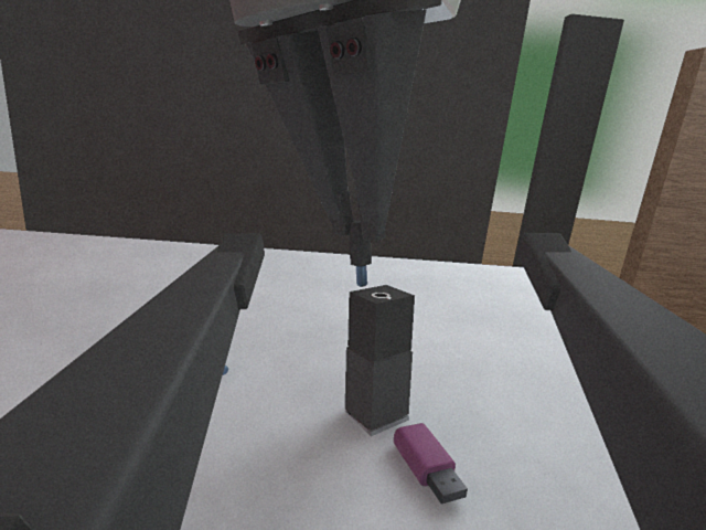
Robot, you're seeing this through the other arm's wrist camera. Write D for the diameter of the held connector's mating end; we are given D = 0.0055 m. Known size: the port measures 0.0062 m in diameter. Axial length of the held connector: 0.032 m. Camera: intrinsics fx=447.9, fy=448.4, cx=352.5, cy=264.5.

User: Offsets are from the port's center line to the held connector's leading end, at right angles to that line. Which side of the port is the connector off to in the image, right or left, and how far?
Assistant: Left, 9.1 mm

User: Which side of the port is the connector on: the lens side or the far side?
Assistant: the far side

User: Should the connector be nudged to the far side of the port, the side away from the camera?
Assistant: No

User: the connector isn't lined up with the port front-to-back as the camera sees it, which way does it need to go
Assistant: forward, toward the camera

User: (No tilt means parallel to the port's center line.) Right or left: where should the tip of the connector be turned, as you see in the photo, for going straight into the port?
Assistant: left
